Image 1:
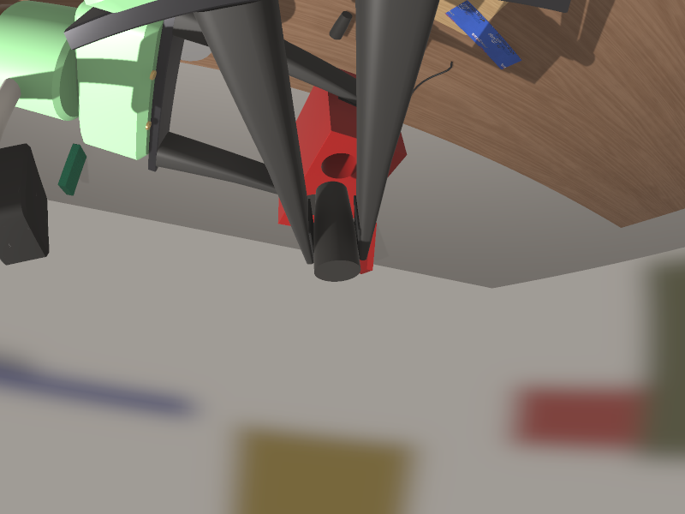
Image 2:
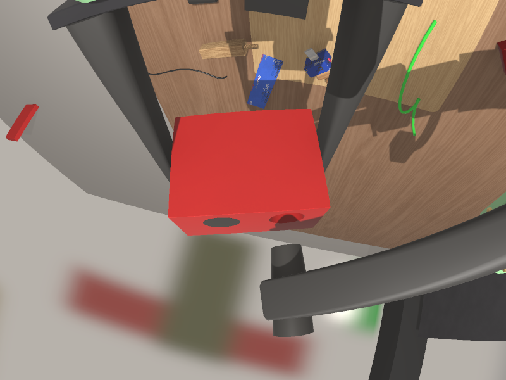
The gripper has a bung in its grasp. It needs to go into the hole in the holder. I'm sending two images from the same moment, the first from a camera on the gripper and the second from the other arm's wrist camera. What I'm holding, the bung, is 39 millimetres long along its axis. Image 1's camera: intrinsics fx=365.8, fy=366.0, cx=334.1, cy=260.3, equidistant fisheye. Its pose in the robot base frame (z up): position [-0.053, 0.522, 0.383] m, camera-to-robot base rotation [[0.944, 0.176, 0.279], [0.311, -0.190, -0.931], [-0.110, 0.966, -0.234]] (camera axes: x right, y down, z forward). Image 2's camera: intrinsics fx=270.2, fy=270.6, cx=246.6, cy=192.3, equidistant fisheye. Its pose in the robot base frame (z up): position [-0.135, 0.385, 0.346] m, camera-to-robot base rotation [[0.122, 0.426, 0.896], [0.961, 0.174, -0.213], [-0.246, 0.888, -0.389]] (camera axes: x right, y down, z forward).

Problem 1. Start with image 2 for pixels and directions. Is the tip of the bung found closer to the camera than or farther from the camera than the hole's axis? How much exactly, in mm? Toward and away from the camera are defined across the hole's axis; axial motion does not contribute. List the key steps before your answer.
Image 2: leading end at [286, 247], hole at [286, 218]
Image 1: leading end at [331, 191], hole at [339, 166]
Let g be the gap along the axis, d the offset away from image 2's camera, and s the offset to the right in image 2
s ≈ -1.6 mm
In image 2 it looks 12.9 mm out along the axis: 0.97 g + 0.26 d = 12.9
In image 1 it looks -4.7 mm across the axis (right is positive): 0.93 d + 0.36 s = -4.7
Solving: g = 14.5 mm, d = -4.4 mm
So: closer, 4.4 mm

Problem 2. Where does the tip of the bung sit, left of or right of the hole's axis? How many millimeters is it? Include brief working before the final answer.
Leading end at [286, 247], hole at [286, 218]
Gap along the axis ≈ 14.6 mm
Pushed straight in, it lands at [283, 216]
Its miss has a component of 3.5 px left
Scale that way ≈ 2.11 px/mm
Offset = 3.5 / 2.11 = 1.7 mm
So: left, 1.7 mm

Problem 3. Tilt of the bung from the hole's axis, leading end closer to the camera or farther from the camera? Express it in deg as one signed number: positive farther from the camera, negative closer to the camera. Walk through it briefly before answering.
If it were straight, the bung would be seen about 81° from end-on
It's seen about 81° from end-on
Its back end leans 81 - 81 = 0°
So: 0
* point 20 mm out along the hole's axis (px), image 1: [343, 200]
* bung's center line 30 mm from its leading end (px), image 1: [335, 251]
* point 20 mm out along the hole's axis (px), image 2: [290, 259]
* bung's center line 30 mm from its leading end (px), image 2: [291, 313]
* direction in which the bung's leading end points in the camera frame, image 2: [-0.06, -0.93, 0.36]
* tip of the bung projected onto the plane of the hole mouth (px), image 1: [329, 167]
